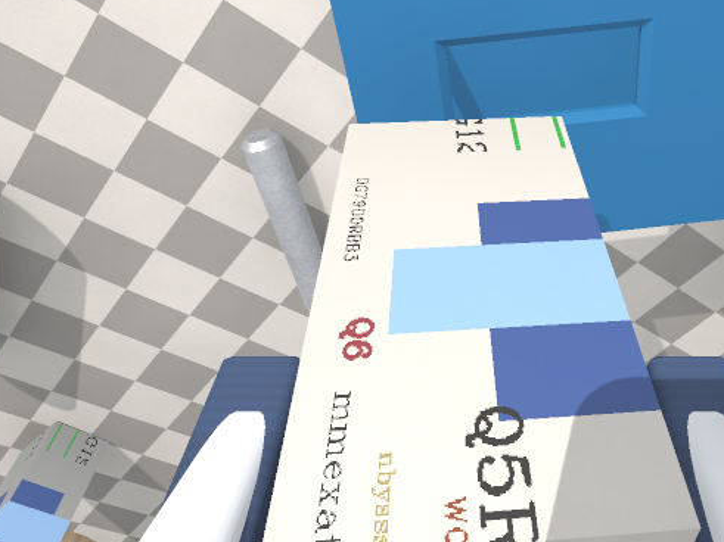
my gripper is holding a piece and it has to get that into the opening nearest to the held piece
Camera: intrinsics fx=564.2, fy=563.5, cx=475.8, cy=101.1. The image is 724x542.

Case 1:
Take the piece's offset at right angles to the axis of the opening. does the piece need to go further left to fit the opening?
no
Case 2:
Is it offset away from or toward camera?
Away
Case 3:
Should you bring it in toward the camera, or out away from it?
In toward the camera
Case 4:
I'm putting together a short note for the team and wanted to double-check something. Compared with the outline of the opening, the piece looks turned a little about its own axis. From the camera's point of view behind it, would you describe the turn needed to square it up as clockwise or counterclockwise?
Counterclockwise
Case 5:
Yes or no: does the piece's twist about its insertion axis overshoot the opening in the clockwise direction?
Yes
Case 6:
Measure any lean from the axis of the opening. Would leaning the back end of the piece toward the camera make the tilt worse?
No
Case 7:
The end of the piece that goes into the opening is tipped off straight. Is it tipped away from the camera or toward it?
toward
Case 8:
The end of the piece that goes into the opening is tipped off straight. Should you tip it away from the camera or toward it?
away
